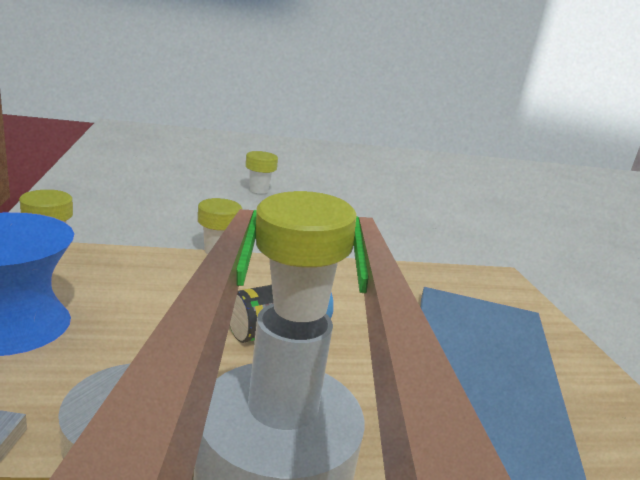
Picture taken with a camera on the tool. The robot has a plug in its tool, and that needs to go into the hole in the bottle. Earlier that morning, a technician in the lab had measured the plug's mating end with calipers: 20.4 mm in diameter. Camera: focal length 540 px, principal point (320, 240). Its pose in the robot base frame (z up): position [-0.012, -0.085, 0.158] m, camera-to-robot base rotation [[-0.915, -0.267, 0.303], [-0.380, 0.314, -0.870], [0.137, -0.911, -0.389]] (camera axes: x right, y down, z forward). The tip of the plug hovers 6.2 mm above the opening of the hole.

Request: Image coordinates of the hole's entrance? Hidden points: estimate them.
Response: (295, 321)
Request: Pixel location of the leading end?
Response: (300, 307)
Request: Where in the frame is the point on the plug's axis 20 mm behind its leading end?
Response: (304, 249)
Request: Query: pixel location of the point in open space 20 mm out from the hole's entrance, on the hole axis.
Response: (303, 264)
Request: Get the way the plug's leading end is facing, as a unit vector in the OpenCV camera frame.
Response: [-0.07, 0.90, 0.42]
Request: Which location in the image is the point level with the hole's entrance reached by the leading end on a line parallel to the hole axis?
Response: (298, 324)
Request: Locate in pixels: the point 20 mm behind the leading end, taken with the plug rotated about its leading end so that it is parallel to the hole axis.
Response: (308, 248)
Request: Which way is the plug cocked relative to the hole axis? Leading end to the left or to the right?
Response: Right
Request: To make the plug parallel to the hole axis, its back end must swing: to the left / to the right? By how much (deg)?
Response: 4° right
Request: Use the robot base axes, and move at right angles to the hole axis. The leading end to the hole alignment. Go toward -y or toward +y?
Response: -y
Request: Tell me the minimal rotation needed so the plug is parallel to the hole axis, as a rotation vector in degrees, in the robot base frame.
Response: [3, -3, 0]
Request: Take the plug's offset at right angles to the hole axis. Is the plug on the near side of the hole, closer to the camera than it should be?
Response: Yes
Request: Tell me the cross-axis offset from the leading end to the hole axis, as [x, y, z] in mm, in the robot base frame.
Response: [1.5, -1.1, 0.0]
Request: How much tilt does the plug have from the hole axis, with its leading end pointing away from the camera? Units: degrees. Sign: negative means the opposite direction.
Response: 2
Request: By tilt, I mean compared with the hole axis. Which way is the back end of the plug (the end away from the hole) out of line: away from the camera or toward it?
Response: Toward it
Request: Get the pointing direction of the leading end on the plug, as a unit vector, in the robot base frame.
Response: [-0.05, -0.06, -1.00]
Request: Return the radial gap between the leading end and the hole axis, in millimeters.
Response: 1.9
